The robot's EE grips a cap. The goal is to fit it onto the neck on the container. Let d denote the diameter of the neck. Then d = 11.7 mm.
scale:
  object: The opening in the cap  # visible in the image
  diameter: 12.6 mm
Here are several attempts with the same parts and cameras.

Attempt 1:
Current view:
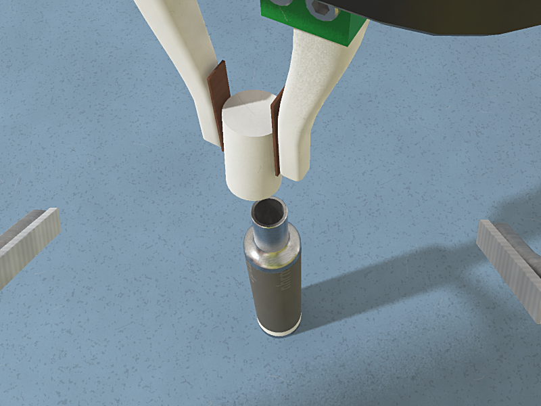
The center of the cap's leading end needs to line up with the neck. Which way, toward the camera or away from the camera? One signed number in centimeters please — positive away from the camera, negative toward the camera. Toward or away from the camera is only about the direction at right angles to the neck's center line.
-0.46
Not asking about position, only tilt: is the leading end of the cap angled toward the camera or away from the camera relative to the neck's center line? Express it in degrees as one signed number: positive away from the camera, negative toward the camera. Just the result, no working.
-4
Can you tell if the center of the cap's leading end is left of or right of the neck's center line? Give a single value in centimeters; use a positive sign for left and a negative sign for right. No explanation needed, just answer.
0.34

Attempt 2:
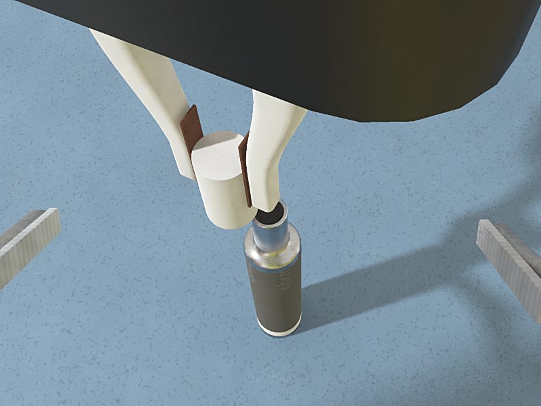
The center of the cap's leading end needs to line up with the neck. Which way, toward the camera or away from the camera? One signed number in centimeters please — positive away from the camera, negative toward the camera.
-0.37
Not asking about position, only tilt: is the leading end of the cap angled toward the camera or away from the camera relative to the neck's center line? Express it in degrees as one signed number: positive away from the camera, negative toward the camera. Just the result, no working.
0
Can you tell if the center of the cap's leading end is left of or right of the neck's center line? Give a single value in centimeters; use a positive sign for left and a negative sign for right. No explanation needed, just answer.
1.12

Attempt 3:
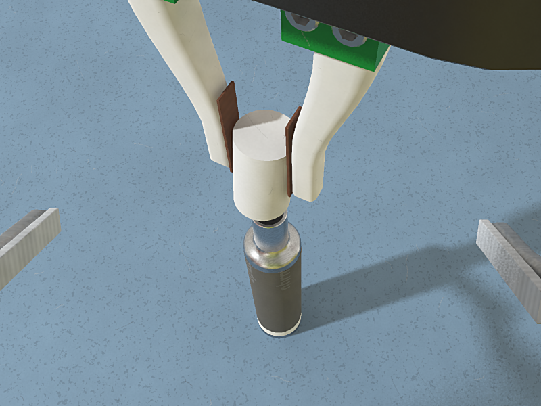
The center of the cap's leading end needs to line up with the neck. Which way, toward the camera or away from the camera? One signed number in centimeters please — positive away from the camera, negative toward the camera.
0.22
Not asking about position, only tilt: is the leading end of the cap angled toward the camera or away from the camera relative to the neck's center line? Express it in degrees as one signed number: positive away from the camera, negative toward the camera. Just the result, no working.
-2
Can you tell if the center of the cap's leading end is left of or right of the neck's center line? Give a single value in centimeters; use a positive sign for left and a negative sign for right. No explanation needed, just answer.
0.16

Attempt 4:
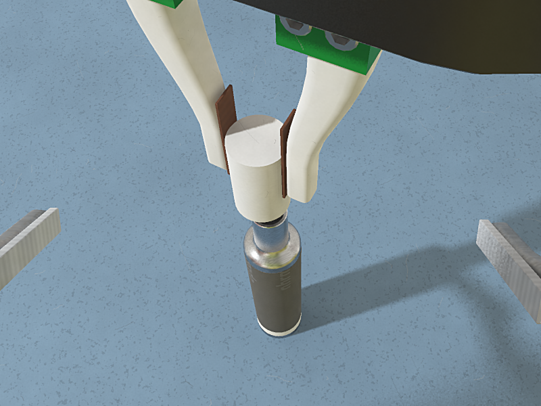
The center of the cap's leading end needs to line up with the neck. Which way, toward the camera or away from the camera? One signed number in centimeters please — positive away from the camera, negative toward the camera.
0.13
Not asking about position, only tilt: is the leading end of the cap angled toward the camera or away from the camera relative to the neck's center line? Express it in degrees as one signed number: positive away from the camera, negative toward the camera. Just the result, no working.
-1
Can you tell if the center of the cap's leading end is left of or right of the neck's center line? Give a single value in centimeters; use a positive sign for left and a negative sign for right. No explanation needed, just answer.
0.15

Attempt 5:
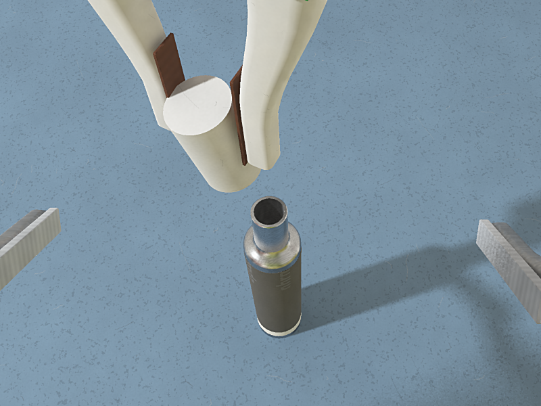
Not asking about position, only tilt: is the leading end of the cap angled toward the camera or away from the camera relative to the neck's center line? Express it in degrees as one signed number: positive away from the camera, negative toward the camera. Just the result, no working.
2
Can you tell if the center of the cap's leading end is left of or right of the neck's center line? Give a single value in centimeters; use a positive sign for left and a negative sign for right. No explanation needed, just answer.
0.84

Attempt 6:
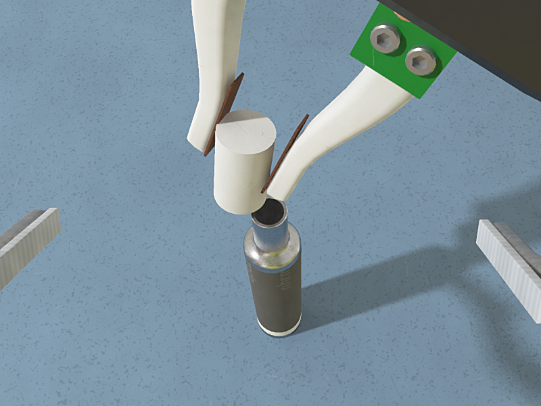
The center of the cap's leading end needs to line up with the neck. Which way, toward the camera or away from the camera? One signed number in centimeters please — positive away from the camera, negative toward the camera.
-0.58
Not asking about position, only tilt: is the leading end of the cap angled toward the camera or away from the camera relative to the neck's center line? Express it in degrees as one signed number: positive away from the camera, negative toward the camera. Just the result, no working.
-5
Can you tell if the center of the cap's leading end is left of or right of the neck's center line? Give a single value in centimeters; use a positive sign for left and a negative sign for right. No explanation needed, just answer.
0.81
